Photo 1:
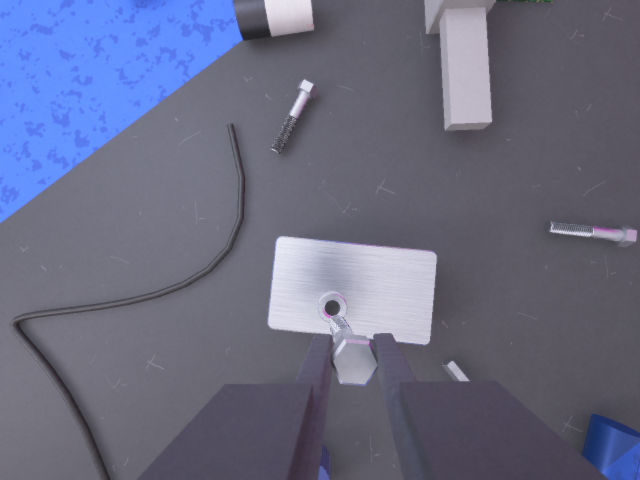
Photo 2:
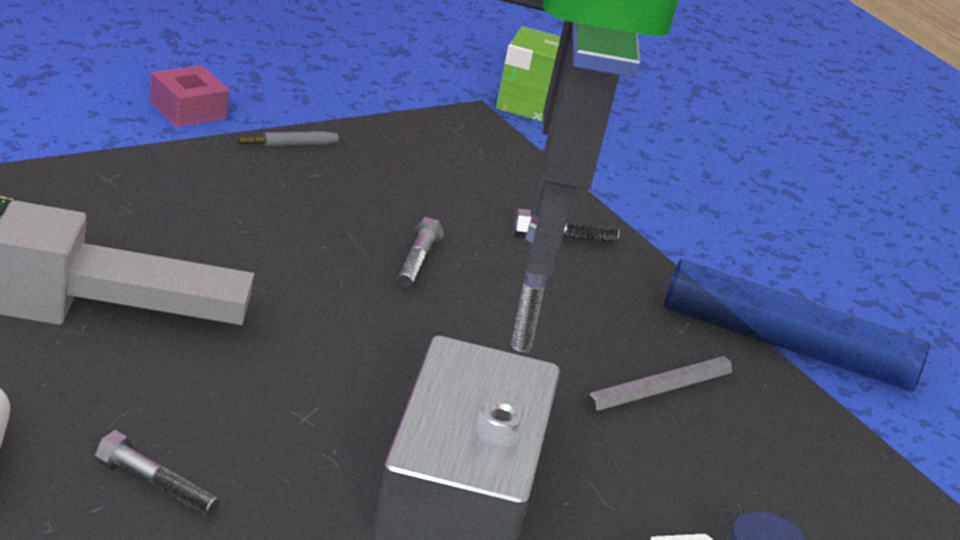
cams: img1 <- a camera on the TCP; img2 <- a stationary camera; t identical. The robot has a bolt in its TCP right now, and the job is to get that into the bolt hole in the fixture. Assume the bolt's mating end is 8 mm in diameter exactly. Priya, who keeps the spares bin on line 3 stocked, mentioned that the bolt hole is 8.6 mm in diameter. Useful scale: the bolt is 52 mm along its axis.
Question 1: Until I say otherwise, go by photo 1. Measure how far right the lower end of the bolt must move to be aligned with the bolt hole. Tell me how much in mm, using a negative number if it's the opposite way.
-2
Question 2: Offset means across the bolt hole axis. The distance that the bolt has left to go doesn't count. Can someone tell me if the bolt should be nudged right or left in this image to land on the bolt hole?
It should be nudged left.
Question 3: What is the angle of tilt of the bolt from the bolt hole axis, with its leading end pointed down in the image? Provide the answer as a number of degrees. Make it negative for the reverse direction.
+0.6
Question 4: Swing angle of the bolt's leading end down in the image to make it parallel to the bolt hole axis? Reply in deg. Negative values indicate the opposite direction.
-0.6
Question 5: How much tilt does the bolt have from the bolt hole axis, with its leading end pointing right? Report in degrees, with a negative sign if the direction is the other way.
-3.9
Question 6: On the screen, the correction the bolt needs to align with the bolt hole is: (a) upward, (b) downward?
(a) upward
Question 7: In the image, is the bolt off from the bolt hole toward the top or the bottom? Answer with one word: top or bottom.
bottom
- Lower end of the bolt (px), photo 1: (337, 323)
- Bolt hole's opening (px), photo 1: (332, 308)
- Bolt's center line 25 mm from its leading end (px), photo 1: (343, 337)
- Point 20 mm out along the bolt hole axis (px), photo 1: (333, 315)
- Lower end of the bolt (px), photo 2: (521, 346)
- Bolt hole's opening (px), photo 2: (502, 412)
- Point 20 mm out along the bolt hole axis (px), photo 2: (512, 370)
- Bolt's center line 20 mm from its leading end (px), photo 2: (530, 300)
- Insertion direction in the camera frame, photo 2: [-0.17, 0.84, 0.51]
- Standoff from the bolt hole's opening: 30 mm
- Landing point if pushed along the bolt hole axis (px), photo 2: (506, 410)
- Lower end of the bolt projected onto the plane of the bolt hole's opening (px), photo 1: (335, 311)
